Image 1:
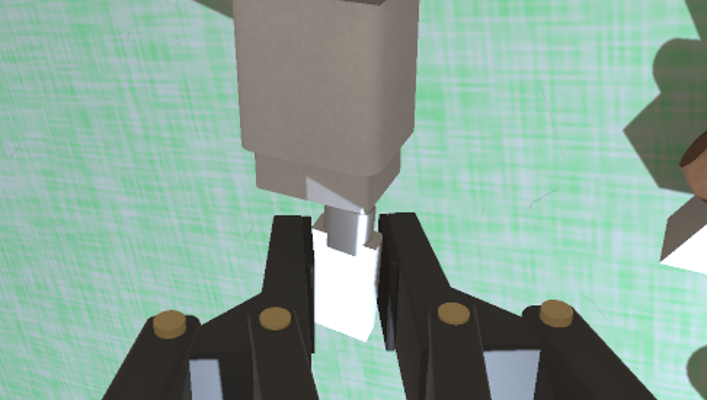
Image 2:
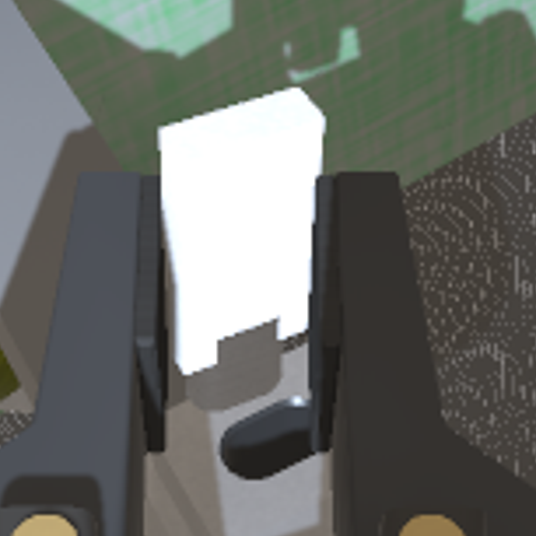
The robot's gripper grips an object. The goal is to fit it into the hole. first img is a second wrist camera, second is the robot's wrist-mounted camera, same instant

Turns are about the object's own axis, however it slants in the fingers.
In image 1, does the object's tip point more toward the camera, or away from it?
toward
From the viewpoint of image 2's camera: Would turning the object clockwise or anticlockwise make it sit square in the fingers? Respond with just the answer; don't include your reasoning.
clockwise
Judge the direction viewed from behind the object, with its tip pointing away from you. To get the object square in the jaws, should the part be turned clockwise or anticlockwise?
clockwise
